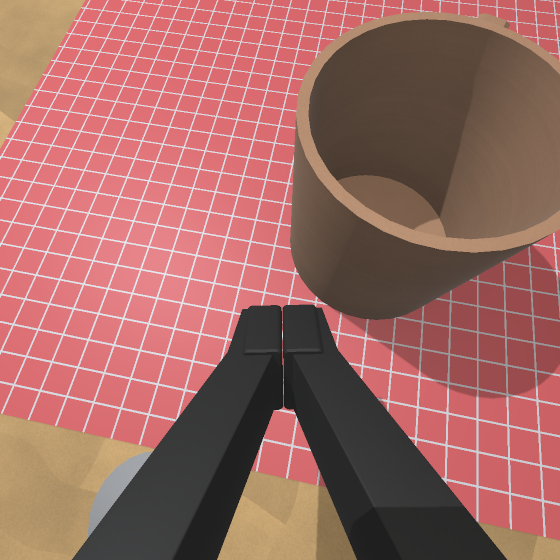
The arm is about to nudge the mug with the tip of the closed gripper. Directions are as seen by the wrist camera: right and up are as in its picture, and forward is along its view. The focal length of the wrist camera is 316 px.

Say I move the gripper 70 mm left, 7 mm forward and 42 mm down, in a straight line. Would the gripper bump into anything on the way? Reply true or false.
false

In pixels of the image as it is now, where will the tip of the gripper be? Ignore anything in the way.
(72, 457)

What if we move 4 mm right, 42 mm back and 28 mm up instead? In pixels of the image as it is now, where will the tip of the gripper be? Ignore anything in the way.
(305, 218)

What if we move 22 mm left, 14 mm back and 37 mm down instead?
(200, 481)

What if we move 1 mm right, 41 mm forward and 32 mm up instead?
(283, 245)

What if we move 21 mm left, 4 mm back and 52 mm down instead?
(213, 510)

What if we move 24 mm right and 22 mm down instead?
(360, 405)

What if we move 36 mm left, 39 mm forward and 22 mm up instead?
(198, 269)
